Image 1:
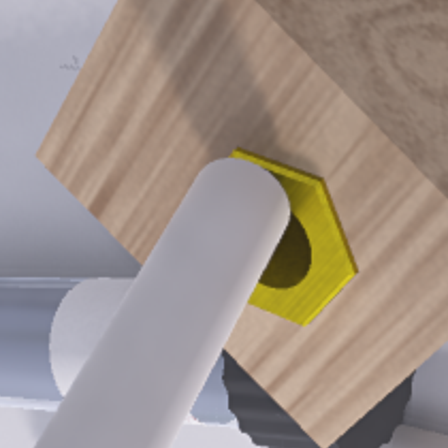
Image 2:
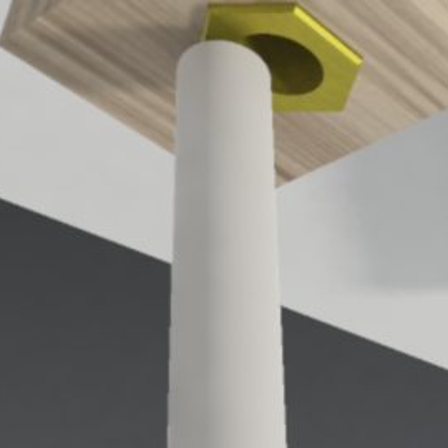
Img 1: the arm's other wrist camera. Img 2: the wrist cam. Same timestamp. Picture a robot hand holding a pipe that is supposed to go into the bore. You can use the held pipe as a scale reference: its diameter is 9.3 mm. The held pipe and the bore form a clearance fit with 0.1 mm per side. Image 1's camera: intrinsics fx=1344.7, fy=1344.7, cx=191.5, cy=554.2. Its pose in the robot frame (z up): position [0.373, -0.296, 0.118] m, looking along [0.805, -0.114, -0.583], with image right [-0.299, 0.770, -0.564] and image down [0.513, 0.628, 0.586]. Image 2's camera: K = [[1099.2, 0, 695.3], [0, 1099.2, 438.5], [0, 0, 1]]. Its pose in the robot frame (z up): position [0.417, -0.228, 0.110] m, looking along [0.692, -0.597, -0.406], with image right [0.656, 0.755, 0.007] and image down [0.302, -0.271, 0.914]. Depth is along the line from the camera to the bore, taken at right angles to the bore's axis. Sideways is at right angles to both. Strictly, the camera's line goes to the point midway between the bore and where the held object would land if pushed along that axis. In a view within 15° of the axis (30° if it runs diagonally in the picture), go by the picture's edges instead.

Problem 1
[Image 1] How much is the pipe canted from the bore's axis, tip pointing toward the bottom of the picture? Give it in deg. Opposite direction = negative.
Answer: -15
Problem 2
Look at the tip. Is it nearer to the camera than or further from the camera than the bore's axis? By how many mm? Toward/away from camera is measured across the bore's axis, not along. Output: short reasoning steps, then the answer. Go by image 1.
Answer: Image 1: tip at (241, 202), bore at (268, 243)
Image 2: tip at (224, 77), bore at (278, 65)
Let g be the gap along the axis, d the offset away from image 1's camera, and s the offset downward in image 1
s ≈ -4.5 mm
In image 1 it looks -0.4 mm out along the axis: 0.68 g + 0.73 d + 0.02 s = -0.4
In image 2 it looks -5.0 mm across the axis (right is positive): 0.74 d + 0.68 s = -5.0
Solving: g = 2.4 mm, d = -2.6 mm
So: Nearer, 2.6 mm
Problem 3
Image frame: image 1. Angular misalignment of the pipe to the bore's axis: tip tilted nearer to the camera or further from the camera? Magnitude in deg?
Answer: Further, 3 degrees
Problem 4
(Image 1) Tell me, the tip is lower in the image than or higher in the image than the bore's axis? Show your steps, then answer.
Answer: Tip at (241, 202), bore at (268, 243)
Gap along the axis ≈ 2.4 mm
Pushed straight in, it lands at (255, 190)
Its miss has a component of 48.6 px toward the top of the picture
Scale that way ≈ 10.9 px/mm
Offset = 48.6 / 10.9 = 4.5 mm
So: Higher
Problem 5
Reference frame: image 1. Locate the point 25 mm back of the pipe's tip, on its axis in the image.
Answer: (136, 389)
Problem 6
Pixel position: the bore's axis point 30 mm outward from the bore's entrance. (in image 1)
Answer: (71, 410)
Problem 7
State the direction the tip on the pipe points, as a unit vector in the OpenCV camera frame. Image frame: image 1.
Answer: [0.36, -0.75, 0.56]
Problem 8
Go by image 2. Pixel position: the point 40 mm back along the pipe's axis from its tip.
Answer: (227, 371)
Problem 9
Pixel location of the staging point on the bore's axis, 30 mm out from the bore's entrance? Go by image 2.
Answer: (233, 302)
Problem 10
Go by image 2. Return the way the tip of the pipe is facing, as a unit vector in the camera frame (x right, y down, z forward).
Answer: [-0.23, -0.82, 0.52]
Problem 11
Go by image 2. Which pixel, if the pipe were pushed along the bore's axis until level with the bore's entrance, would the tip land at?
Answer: (228, 59)
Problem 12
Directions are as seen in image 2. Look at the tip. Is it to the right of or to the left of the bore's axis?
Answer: Left
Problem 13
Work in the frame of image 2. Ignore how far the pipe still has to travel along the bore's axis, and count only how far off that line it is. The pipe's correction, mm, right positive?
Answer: 5.0 mm
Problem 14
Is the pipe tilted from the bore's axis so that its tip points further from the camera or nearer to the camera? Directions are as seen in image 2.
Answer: Further
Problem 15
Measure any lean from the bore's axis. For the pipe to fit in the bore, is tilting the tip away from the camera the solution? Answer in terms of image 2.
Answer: No
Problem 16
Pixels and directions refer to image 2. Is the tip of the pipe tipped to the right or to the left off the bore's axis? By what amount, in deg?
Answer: Left, 8 degrees
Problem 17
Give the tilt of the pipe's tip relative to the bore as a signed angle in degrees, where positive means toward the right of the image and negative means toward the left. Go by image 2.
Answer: -8°
